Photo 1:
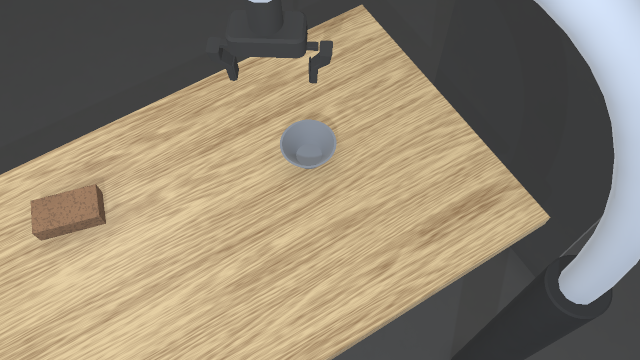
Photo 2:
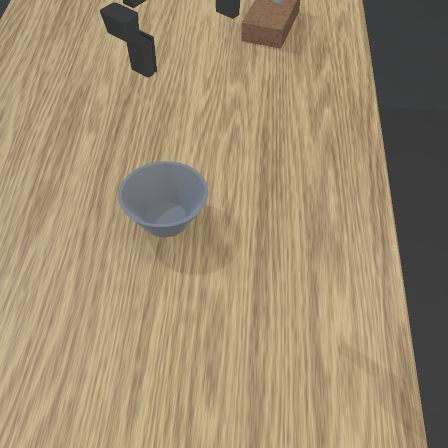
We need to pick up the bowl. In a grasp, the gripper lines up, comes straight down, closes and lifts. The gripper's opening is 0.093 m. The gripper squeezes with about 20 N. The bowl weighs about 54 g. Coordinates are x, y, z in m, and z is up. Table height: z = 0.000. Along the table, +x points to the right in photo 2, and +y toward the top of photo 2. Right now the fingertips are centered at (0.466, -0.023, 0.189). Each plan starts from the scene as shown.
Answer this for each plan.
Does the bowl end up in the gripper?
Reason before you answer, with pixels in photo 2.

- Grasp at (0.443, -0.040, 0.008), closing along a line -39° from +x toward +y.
Open fingertips: (139, 186) and (207, 229)
Their height above the table: 0.008 m
Way in: clear.
The fingers overlap it by 0.031 m from their tips.
Width at the pads: 0.085 m
Once gripped, the pads press on it about 30° from head-on.
Weight: about 54 g
Center of mass: (164, 207), 0.011 m horizontally from the middle of where it's gripped
The pads can hold that.
Answer: Yes.

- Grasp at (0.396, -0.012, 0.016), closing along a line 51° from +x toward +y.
Open fingertips: (94, 208) and (158, 157)
Their height above the table: 0.016 m
Way in: clear.
Between the pads: nothing. They close 0.003 m to the side of it.
Answer: No.
